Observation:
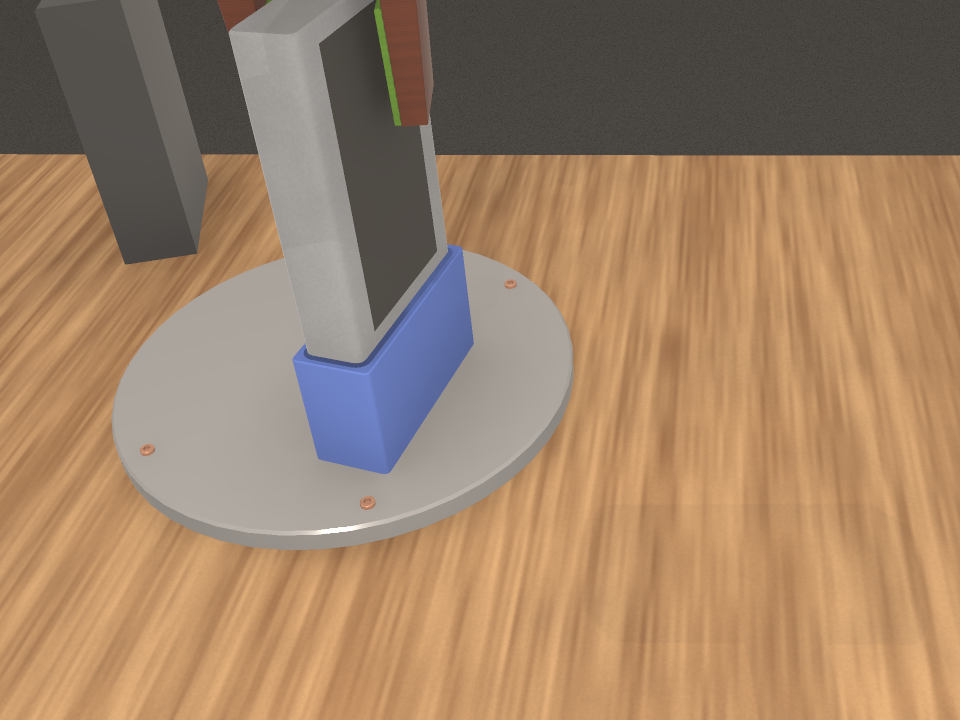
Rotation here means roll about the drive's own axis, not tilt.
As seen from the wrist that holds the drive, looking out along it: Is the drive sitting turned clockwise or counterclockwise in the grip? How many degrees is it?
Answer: clockwise, 19°

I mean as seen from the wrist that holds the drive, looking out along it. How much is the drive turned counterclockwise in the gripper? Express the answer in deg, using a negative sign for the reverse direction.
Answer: -19
